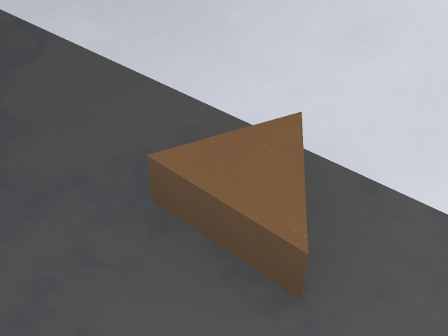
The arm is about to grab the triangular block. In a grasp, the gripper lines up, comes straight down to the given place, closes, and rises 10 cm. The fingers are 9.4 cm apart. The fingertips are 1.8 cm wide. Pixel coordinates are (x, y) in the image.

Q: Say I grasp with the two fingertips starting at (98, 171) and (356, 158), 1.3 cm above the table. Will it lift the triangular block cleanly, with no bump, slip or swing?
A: Yes.
